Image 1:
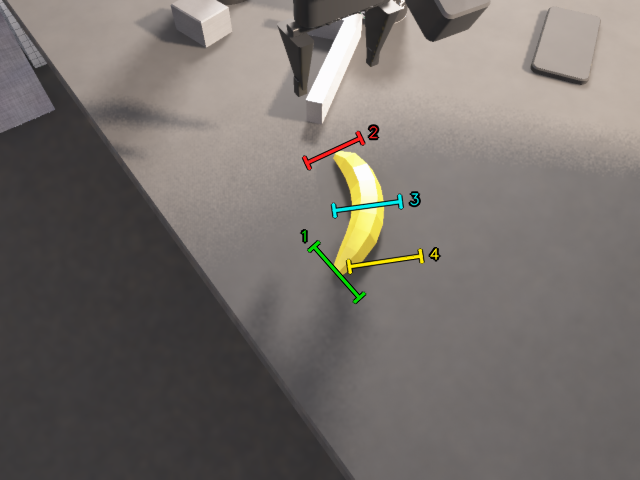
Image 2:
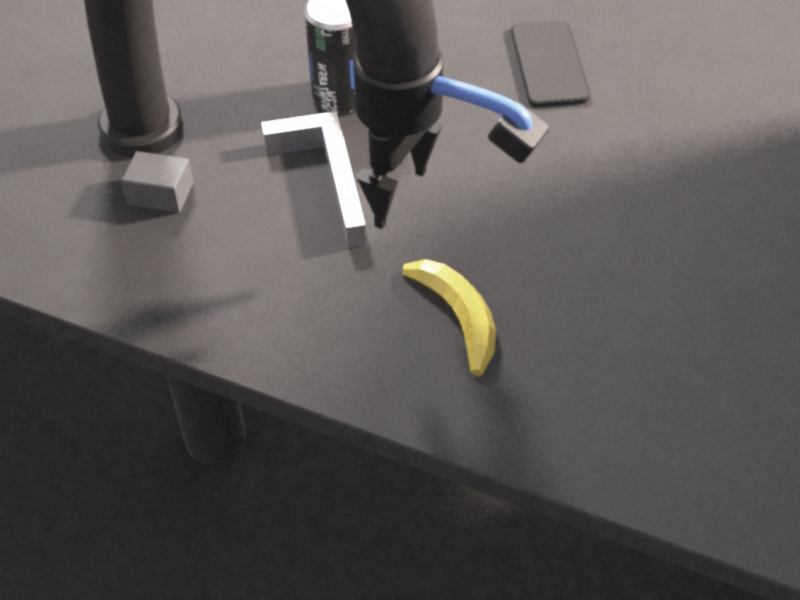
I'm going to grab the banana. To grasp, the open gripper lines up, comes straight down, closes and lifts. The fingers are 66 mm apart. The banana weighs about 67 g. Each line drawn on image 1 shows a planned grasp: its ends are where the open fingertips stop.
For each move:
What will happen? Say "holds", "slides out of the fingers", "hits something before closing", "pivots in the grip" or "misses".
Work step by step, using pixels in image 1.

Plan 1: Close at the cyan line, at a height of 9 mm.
Open fingertips: (334, 210) and (400, 201)
Way in: clear.
The fingers overlap it by 17 mm from their tips.
Width at the pads: 31 mm
Once gripped, the pads press on it about 10° from head-on.
Weight: about 67 g
Center of mass: (360, 205), 5 mm horizontally from the middle of where it's gripped
The pads can hold that.
Answer: holds
